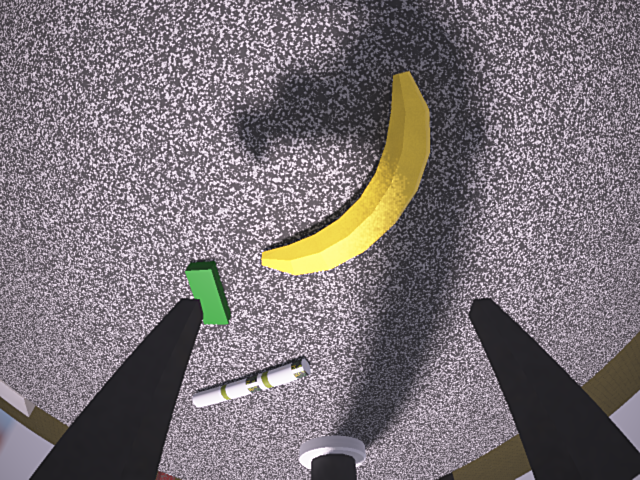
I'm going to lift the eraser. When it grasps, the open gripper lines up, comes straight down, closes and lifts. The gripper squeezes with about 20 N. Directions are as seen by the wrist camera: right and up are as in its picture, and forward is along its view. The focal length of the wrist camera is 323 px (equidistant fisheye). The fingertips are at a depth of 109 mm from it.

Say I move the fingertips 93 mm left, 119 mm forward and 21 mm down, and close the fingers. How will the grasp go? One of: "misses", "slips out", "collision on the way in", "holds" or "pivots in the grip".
misses

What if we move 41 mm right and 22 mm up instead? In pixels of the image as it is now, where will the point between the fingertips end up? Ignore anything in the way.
(455, 246)

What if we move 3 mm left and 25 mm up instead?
(332, 238)

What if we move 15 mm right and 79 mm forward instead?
(357, 281)

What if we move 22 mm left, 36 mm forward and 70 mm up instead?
(288, 142)

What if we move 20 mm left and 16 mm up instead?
(282, 263)

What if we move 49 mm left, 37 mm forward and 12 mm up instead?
(229, 266)

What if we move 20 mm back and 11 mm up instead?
(346, 288)

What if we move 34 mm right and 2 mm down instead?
(435, 312)
